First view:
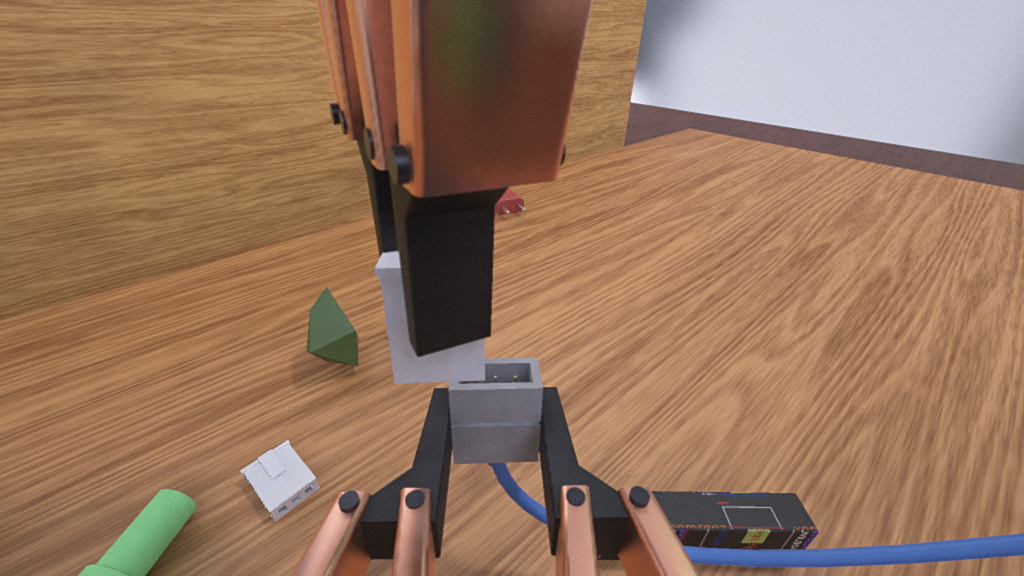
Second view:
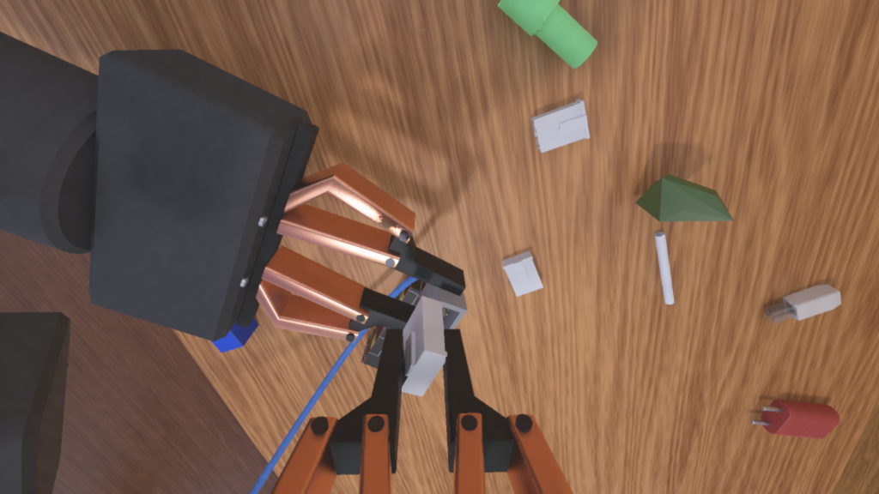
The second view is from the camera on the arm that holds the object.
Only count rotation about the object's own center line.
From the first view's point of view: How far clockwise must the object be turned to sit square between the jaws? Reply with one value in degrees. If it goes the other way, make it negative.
-23.5
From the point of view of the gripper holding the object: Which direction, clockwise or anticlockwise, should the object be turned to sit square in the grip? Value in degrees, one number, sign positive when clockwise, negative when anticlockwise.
-23.5
